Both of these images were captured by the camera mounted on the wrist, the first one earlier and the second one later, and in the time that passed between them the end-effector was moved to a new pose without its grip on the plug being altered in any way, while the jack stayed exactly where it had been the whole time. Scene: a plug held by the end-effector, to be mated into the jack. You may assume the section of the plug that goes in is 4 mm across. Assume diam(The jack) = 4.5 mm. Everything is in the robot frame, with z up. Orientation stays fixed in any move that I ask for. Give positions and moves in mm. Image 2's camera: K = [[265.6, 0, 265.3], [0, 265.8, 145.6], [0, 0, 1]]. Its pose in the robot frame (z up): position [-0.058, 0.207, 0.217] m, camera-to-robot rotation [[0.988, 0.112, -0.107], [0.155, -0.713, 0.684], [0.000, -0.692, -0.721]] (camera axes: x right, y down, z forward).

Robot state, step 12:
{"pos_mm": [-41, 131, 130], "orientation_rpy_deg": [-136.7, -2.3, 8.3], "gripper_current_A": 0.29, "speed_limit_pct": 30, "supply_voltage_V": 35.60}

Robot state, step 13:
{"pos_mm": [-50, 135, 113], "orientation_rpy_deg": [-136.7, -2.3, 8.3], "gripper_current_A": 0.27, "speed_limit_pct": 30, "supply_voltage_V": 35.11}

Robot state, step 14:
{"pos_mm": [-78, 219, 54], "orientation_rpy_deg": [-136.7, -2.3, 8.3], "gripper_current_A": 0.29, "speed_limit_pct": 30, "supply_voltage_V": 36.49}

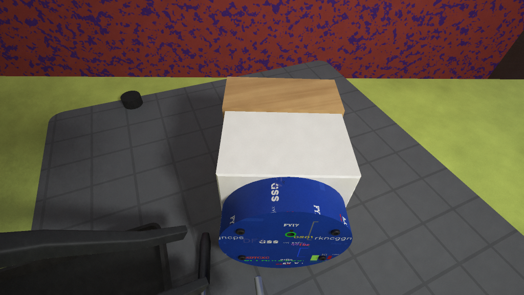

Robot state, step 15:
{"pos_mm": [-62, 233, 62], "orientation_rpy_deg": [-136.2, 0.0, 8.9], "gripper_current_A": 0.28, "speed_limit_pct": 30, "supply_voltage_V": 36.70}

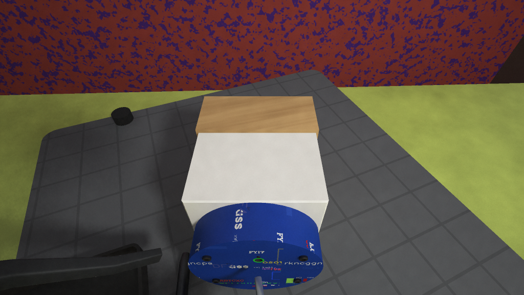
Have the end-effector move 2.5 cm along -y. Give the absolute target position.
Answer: [-62, 208, 62]
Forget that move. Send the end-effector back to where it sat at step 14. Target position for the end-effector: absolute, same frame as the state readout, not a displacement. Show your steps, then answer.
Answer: Now at [-62, 233, 62]
Move by [-16, -14, -8]
x: -62 - 16 = -78
y: 233 - 14 = 219
z: 62 - 8 = 54
=> [-78, 219, 54]
